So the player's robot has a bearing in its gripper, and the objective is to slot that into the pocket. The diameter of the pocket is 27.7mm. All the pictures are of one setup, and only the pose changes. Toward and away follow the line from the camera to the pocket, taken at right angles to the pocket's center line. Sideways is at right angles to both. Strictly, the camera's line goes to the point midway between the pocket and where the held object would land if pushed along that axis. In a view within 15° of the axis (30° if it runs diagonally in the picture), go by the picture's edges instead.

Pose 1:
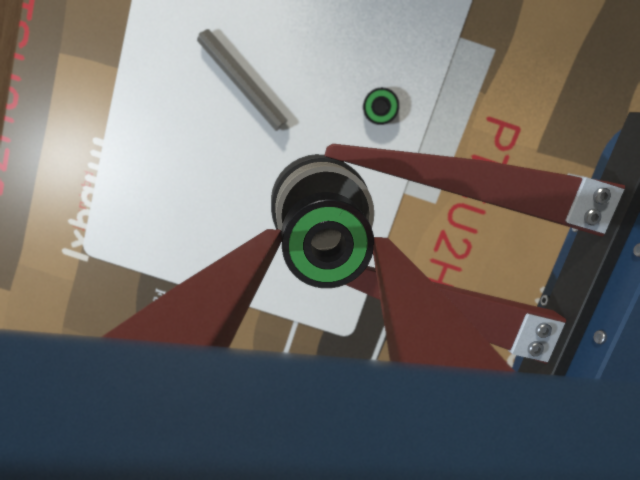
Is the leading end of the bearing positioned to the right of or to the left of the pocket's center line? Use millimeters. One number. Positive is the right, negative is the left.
-3

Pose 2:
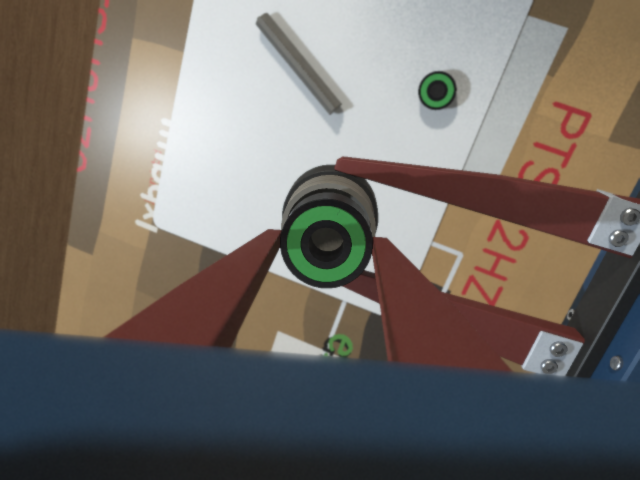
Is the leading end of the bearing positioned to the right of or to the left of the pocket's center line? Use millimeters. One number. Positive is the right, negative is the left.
0

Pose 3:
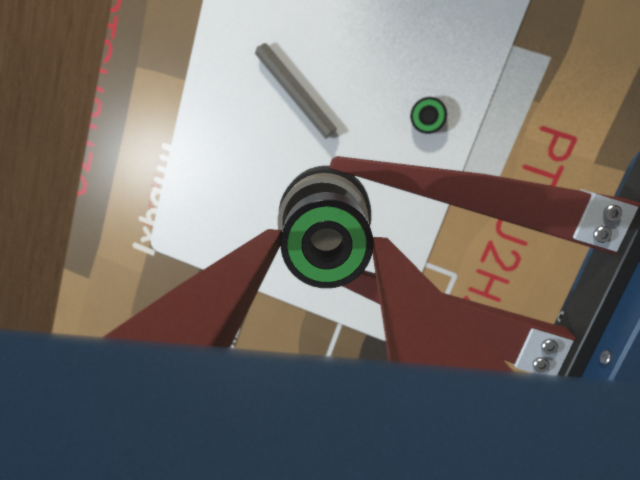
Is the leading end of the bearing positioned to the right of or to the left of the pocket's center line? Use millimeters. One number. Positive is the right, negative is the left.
2

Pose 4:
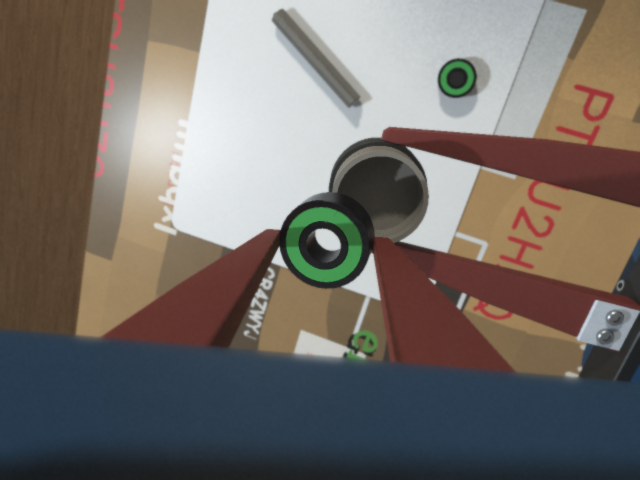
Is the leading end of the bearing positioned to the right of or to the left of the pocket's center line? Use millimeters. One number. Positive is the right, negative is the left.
-16

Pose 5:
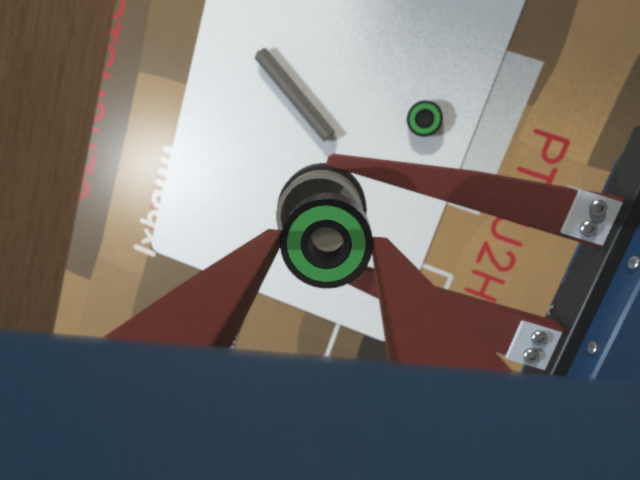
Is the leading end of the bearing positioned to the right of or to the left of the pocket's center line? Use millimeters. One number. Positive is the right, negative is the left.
4

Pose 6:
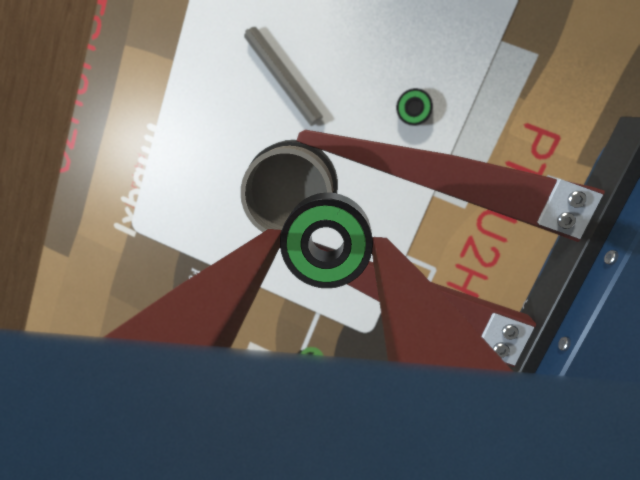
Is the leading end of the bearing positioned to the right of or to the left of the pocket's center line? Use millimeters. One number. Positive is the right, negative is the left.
15

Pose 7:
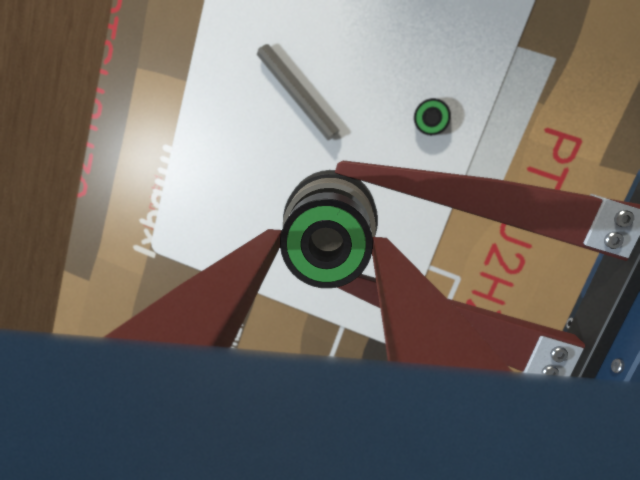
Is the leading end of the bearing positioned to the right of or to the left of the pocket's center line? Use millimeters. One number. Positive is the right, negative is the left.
0

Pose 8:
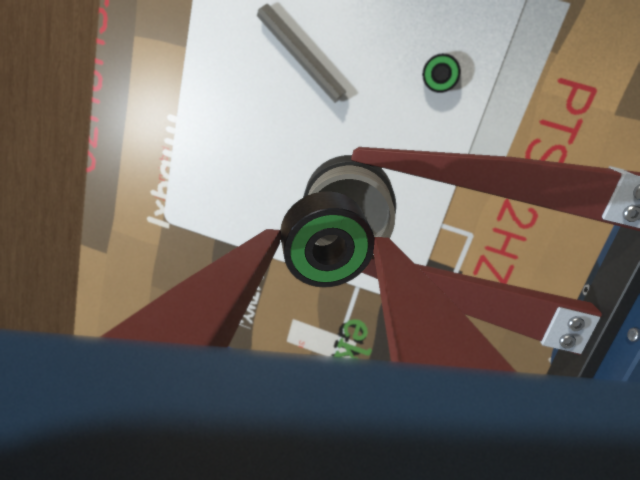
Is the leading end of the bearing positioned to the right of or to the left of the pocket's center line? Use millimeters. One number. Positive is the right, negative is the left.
-8
